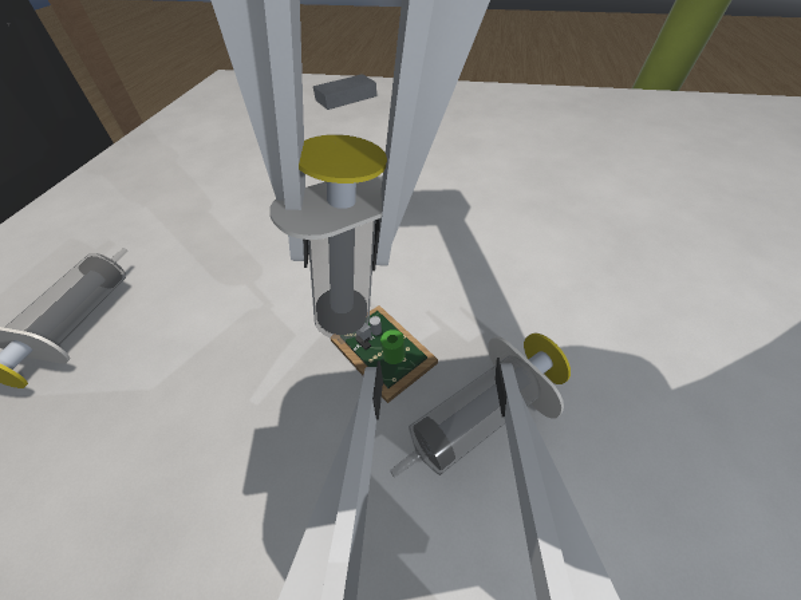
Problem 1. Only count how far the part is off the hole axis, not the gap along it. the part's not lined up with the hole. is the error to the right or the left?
to the left
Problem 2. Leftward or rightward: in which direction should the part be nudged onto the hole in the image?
Rightward
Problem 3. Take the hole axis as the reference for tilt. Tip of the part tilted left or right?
Left
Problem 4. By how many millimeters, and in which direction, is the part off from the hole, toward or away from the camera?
4.4 mm toward the camera
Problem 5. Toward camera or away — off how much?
4.4 mm toward the camera.
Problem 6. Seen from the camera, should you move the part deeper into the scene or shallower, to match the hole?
Deeper
